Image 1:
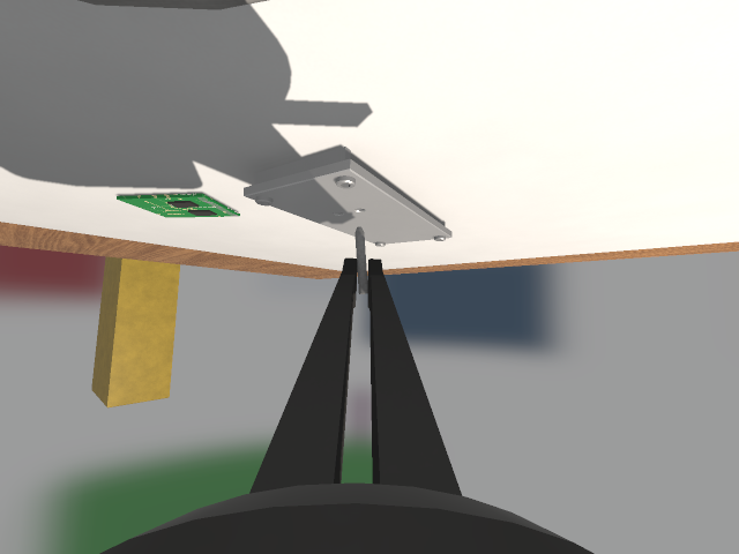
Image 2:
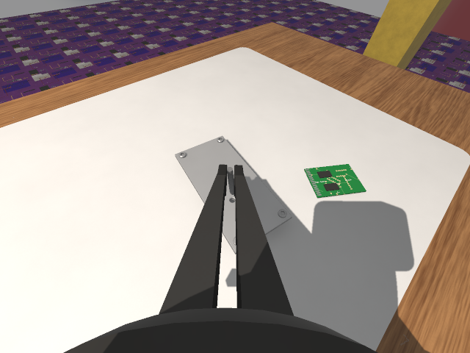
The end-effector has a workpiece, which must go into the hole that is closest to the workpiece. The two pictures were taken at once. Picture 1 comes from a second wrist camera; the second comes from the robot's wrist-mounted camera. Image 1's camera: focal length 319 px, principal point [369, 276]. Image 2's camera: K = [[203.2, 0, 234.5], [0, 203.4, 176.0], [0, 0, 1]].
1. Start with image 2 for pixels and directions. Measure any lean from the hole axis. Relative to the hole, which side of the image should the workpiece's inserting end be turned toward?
Left
